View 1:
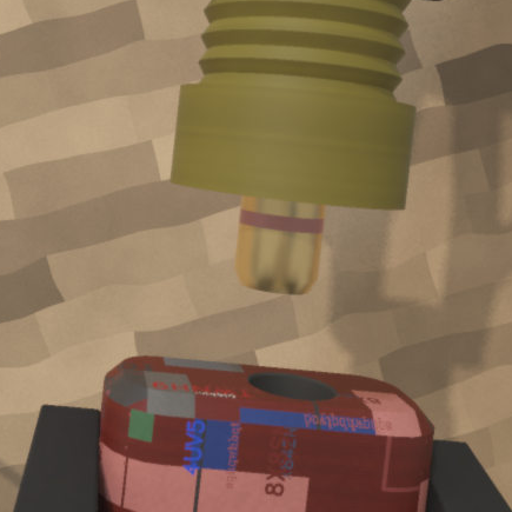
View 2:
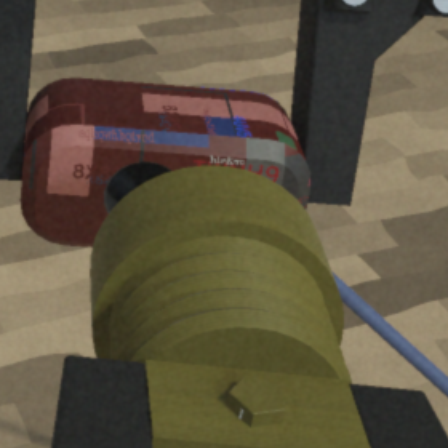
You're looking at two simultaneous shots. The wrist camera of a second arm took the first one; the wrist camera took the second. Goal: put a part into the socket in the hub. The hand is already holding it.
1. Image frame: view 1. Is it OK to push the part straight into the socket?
Not yet. Shift the part 3.8 mm right and 7.6 mm away from the camera. Then push it straight in.
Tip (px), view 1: x=273, y=287
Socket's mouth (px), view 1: x=291, y=385
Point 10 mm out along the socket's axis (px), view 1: x=299, y=315
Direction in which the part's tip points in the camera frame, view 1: [-0.11, 0.99, 0.02]
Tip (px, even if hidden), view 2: x=195, y=215
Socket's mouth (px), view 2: x=144, y=197
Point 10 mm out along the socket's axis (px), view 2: x=148, y=233
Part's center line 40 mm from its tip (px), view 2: x=234, y=416
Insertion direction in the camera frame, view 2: [0.00, -0.36, 0.93]
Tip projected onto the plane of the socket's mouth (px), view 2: x=185, y=163
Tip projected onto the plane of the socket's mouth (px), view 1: x=261, y=396
